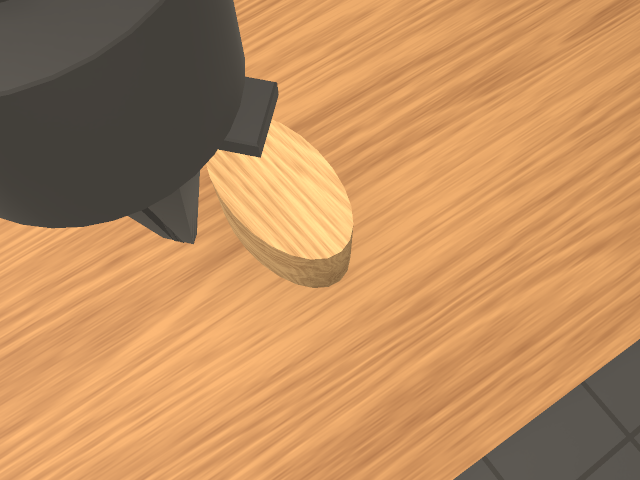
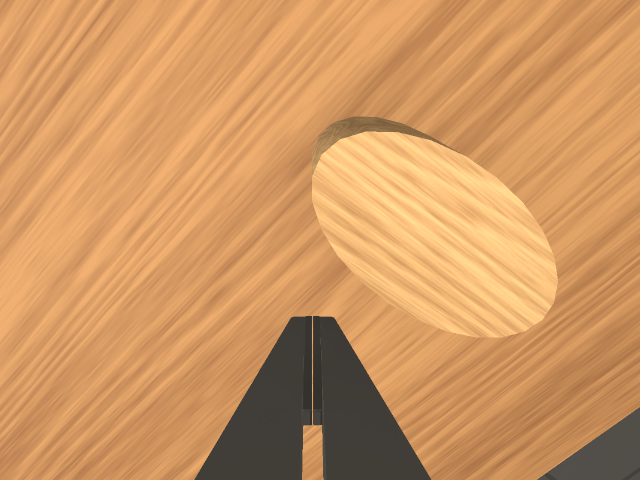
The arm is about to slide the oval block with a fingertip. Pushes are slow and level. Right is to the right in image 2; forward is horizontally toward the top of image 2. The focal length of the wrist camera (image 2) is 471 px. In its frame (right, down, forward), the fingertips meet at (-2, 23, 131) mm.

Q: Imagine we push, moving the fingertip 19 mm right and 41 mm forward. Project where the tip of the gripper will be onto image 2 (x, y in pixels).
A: (386, 177)

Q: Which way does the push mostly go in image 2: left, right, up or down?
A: up

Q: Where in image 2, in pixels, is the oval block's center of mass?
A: (423, 220)

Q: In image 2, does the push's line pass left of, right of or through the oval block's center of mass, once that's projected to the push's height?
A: Left of it

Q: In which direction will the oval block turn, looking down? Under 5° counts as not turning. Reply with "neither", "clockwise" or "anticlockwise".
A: clockwise
